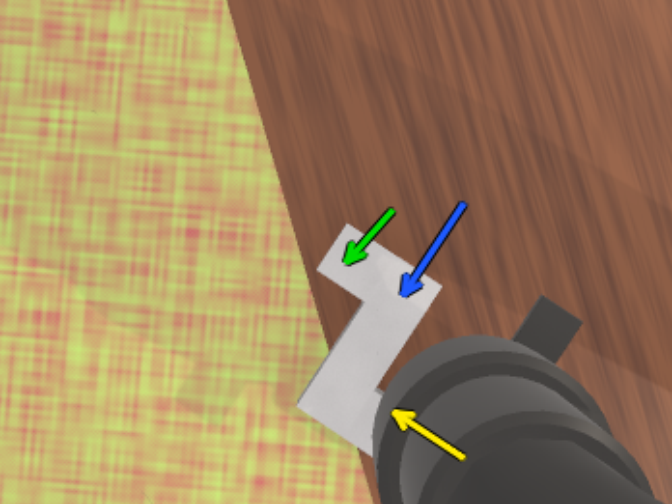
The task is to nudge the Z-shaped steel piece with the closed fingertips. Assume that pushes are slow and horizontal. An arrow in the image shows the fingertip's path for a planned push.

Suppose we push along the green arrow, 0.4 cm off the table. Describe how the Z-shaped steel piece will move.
It slides, and turns counterclockwise by about 10° (seen from above).
